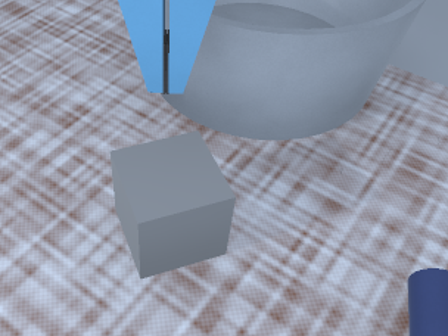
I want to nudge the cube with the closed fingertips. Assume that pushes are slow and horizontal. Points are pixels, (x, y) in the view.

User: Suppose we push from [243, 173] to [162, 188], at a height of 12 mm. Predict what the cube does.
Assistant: It slides, and turns counterclockwise by about 45° (seen from above).
